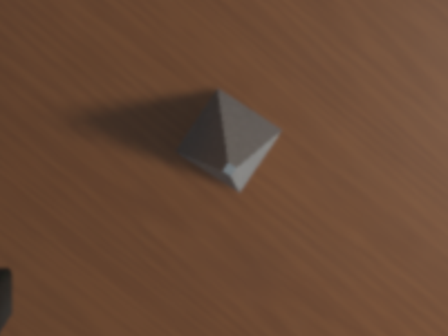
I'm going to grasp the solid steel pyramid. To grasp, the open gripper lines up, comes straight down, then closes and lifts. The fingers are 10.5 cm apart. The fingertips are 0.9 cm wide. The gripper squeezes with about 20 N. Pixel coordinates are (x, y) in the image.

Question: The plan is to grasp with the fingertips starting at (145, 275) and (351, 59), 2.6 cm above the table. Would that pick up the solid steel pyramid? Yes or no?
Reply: Yes
